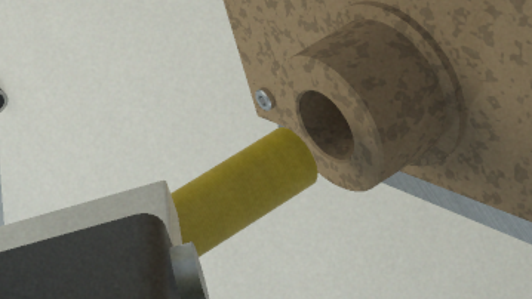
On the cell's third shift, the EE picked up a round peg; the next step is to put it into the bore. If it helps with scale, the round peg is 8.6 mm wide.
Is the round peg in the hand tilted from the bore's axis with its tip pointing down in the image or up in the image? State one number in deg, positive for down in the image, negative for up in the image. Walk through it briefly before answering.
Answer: Tip at (294, 156)
10 mm back along its center line: (232, 195)
If it were straight, that would be at (232, 195)
The difference has a component of 0.4 px up in the image
At about 7.96 px/mm, that's 0.4 / 7.96 = 0.1 mm
Its back end leans asin(0.1 / 10) = 1° that way, so its tip points down in the image
Final answer: 1
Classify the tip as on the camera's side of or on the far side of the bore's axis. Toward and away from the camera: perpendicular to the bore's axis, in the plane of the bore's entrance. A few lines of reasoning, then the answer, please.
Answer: Tip at (294, 156), bore at (323, 126)
Gap along the axis ≈ 6.8 mm
Pushed straight in, it lands at (335, 131)
Its miss has a component of 7.1 px towards the camera
Scale that way ≈ 3.93 px/mm
Offset = 7.1 / 3.93 = 1.8 mm
Final answer: Camera's side
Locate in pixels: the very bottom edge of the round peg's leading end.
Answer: (312, 184)
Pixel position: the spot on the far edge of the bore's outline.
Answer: (307, 137)
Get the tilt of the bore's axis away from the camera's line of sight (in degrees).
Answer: 61 degrees
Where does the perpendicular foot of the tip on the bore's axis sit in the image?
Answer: (284, 151)
